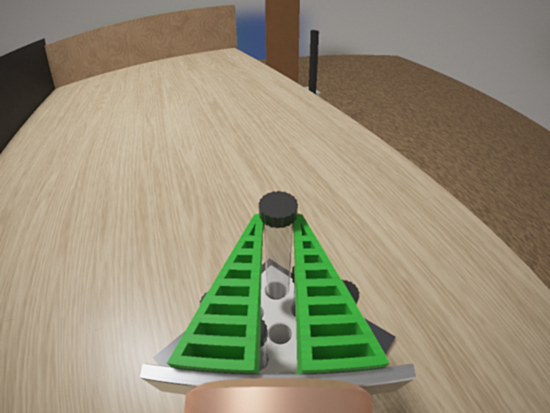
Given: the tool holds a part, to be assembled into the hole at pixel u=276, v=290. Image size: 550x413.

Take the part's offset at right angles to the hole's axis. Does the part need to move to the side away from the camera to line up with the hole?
Yes
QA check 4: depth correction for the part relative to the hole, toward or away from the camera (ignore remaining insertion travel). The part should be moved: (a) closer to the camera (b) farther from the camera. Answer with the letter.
b
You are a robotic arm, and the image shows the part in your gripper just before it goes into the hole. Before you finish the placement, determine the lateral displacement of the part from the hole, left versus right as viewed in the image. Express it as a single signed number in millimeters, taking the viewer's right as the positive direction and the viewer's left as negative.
+1.5 mm
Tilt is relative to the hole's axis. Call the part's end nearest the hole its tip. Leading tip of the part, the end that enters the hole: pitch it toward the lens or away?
Toward the lens
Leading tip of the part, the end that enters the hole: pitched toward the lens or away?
Away
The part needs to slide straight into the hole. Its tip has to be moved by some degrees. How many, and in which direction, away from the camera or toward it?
3 degrees, toward the camera.
